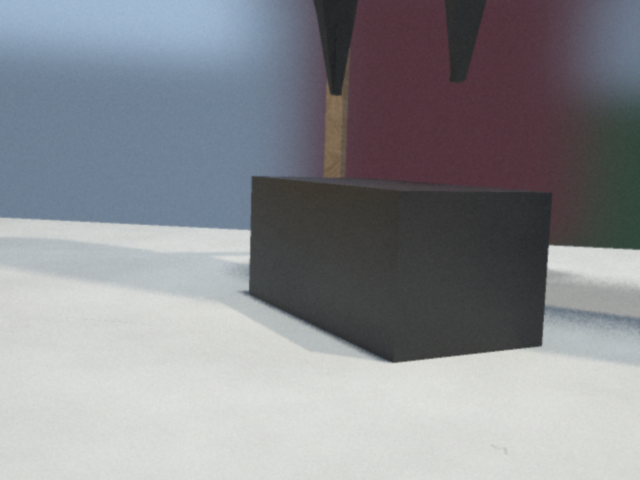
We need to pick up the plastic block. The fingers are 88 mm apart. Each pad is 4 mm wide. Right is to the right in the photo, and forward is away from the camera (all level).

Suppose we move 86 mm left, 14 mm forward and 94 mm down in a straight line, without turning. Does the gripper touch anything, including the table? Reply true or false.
true
